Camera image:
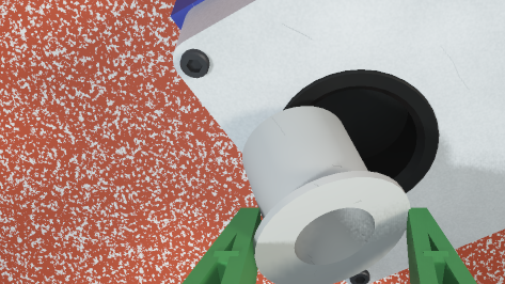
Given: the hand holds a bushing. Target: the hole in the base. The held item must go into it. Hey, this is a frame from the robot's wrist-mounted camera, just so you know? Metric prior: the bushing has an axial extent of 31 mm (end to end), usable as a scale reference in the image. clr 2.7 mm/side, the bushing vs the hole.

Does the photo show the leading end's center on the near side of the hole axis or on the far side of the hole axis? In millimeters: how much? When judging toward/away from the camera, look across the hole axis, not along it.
Near side, 4.2 mm

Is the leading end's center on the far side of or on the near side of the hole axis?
Near side

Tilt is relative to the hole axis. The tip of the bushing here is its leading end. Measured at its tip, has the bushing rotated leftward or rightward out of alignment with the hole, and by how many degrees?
Leftward, 15.9°

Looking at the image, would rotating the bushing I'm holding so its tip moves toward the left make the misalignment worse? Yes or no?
Yes

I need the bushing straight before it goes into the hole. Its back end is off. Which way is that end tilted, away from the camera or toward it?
Away from the camera.

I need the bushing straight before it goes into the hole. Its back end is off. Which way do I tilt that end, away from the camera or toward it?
Toward the camera.

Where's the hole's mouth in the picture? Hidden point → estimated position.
(357, 147)

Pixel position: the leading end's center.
(295, 149)

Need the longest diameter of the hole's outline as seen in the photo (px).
123 px

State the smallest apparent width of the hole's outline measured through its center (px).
101 px

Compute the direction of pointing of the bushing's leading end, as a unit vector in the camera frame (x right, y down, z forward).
[-0.36, -0.73, 0.59]

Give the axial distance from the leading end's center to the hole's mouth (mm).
4.7 mm

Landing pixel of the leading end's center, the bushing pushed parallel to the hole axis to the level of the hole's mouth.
(295, 140)

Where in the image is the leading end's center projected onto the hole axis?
(358, 157)
